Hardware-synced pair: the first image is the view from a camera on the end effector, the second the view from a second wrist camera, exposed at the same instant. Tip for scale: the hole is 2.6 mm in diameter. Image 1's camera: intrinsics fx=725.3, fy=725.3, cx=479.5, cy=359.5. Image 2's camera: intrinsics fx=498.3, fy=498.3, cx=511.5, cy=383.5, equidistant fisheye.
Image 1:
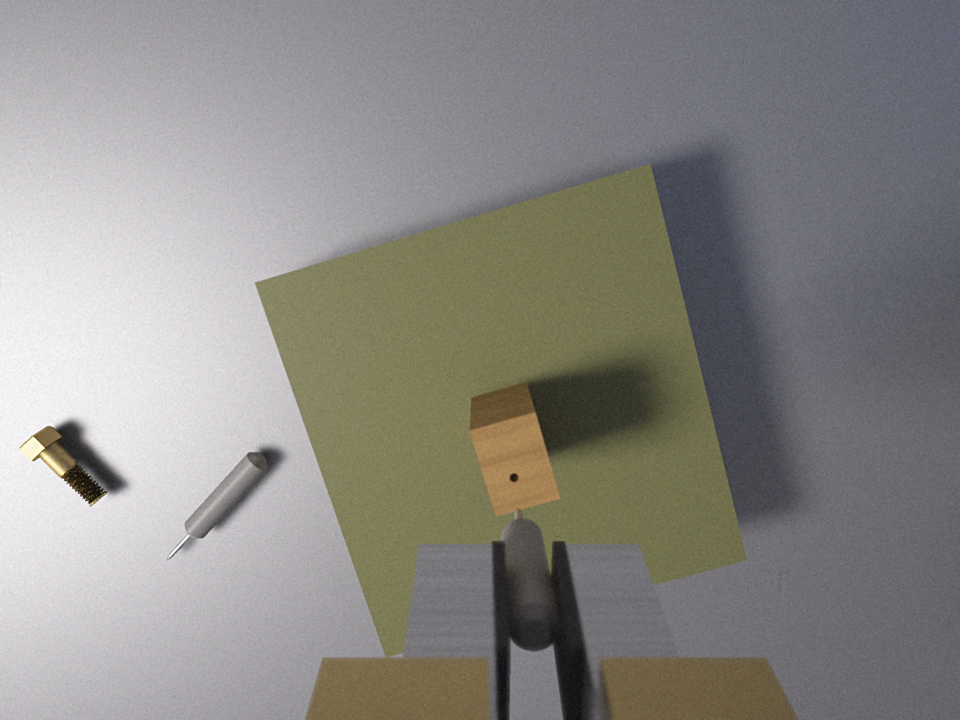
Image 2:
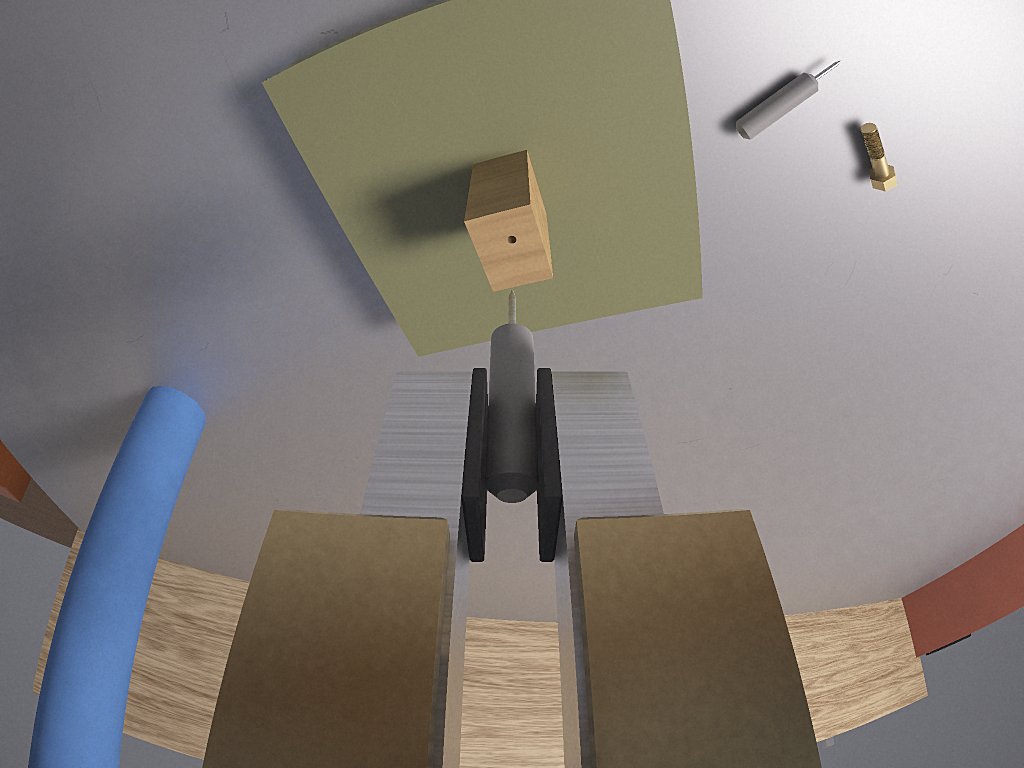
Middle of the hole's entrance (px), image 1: [514, 477]
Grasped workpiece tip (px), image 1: [517, 508]
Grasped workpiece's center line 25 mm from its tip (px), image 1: [524, 554]
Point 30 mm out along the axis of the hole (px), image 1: [520, 521]
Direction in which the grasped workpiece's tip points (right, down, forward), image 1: [0.00, -0.18, 0.98]
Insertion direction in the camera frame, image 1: [0.00, -0.18, 0.98]
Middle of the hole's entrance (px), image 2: [511, 239]
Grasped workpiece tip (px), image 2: [512, 290]
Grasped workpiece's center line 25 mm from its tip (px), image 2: [512, 365]
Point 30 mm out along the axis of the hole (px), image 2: [511, 309]
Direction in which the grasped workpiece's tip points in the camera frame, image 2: [0.00, -0.75, 0.66]
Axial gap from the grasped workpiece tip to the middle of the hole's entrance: 22.4 mm
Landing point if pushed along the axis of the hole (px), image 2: [512, 240]
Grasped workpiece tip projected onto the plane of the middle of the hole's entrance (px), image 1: [513, 476]

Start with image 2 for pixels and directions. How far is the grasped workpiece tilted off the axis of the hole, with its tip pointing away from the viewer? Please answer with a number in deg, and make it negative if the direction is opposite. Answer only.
0.0

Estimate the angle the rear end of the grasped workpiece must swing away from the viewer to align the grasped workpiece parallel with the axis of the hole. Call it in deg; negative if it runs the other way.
0.0

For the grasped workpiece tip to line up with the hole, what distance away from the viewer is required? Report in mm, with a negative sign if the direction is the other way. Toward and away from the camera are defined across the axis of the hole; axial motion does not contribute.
-0.3
